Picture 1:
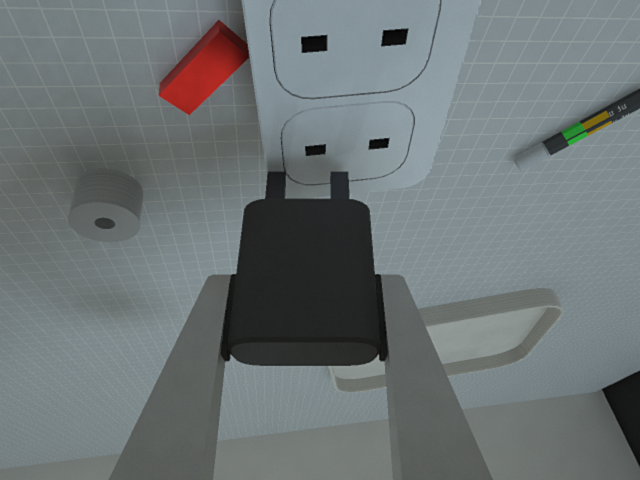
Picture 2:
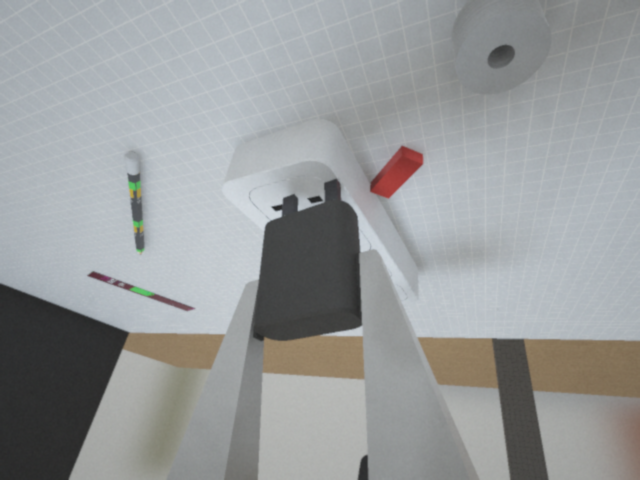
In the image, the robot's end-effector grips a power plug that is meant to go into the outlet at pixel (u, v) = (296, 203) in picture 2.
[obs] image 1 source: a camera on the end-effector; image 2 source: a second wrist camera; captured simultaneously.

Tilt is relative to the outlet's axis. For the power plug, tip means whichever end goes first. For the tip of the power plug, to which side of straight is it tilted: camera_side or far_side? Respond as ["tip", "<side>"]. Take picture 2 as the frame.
["tip", "far_side"]

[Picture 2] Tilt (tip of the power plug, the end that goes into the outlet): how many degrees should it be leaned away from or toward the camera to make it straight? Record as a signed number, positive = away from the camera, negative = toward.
-5°

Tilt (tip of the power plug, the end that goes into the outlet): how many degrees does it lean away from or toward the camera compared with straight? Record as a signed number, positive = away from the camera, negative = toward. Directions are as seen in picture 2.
5°

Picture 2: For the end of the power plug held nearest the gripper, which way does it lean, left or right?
right

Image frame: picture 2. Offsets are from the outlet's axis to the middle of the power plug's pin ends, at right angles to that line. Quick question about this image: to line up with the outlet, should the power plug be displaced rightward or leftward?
It should be displaced leftward.

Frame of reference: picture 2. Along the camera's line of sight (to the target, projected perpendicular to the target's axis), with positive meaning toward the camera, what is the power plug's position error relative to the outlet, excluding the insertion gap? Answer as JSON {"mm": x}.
{"mm": 15.8}

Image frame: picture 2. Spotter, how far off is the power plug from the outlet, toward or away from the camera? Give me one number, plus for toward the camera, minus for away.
+15.8 mm

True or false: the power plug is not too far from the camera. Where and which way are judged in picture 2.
True
